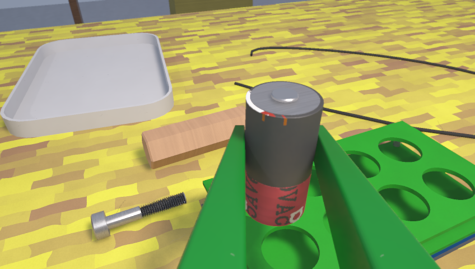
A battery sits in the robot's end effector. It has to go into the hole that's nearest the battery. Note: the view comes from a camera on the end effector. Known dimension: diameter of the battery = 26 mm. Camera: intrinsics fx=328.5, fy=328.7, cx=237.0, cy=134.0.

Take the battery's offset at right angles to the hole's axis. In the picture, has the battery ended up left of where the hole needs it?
Yes
